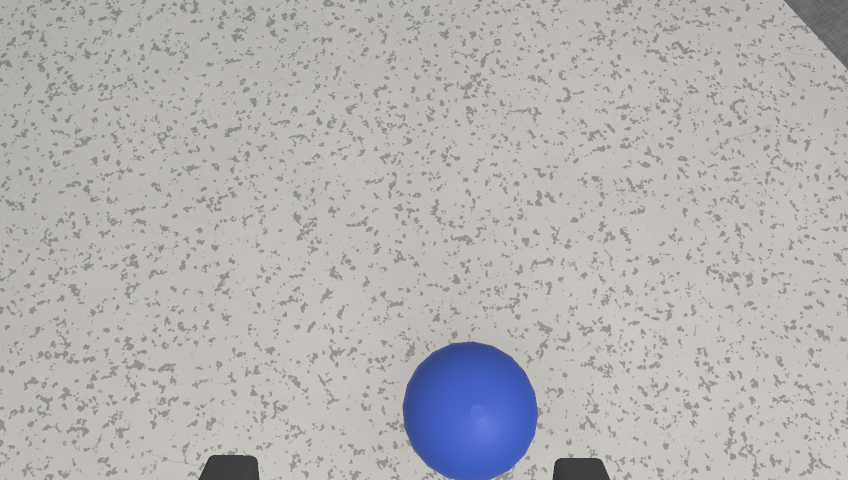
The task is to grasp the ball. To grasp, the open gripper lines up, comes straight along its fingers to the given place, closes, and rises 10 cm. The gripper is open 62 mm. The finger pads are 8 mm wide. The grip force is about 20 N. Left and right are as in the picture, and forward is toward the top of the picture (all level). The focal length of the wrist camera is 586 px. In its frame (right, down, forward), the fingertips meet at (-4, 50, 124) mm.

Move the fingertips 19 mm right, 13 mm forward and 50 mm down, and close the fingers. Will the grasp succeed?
Yes.
